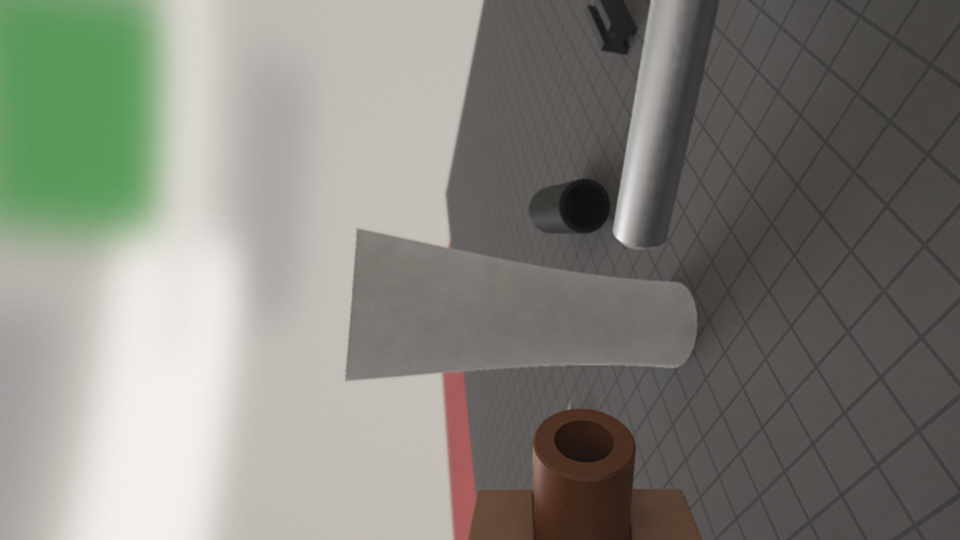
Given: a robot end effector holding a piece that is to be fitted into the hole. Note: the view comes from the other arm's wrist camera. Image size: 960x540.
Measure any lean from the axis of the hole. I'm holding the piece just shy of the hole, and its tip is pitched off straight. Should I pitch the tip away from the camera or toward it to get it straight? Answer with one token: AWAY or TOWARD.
TOWARD
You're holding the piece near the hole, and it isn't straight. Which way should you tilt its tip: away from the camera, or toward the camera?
toward
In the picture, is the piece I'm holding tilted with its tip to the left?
Yes
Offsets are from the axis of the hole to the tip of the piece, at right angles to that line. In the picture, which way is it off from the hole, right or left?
right
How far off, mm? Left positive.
-6 mm
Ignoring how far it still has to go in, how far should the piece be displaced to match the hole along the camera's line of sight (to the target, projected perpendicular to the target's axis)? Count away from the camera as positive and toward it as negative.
-7 mm
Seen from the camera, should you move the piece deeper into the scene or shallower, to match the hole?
Shallower
